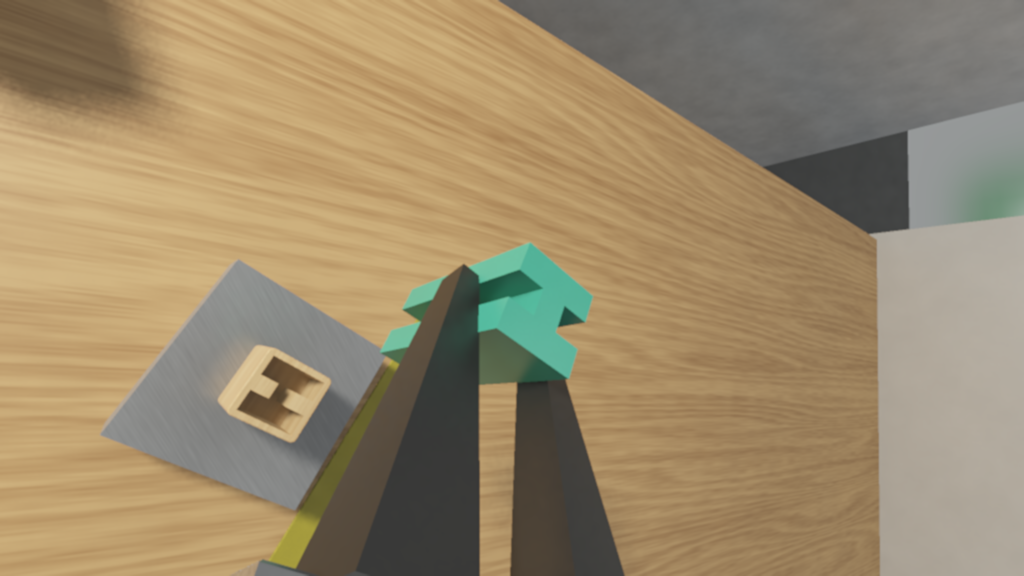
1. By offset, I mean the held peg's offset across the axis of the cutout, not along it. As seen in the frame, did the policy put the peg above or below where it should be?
Above

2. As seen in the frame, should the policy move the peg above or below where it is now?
Below

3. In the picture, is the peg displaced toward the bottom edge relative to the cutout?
No

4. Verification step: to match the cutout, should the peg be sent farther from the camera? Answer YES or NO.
NO

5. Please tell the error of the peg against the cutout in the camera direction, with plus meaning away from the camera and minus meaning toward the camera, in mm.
+19.2 mm

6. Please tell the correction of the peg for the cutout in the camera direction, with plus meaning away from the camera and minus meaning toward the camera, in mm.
-19.2 mm

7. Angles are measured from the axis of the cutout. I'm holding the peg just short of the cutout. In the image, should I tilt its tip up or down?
Up
